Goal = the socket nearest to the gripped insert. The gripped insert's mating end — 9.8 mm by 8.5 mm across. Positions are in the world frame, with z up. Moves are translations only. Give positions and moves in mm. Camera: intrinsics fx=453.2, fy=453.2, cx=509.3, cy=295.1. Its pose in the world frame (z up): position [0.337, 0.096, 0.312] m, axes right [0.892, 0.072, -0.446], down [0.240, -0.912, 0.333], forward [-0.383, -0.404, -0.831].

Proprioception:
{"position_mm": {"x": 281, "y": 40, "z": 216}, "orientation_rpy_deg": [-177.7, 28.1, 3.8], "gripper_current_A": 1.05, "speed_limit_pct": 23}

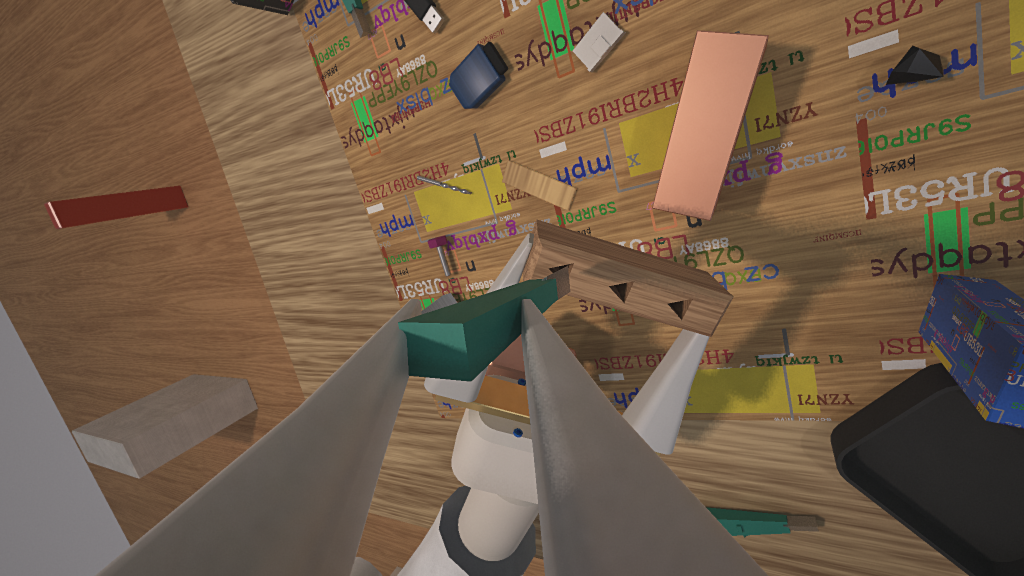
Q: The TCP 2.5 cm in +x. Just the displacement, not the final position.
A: {"x": 25, "y": 0, "z": 0}
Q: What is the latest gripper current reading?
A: 1.05 A
